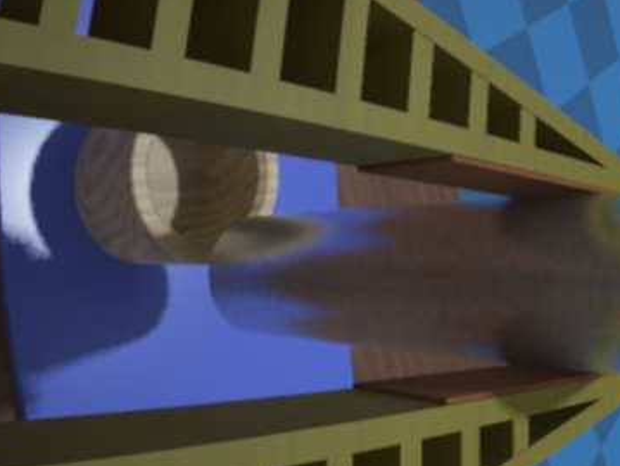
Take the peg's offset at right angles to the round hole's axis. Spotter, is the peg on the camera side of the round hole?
No
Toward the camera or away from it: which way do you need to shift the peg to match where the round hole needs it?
Toward
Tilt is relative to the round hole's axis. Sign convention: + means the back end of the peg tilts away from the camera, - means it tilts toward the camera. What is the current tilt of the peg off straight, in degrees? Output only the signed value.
-4
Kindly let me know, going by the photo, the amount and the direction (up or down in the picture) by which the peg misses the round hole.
Down, 20.7 mm
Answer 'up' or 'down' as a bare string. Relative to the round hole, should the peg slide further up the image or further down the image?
up
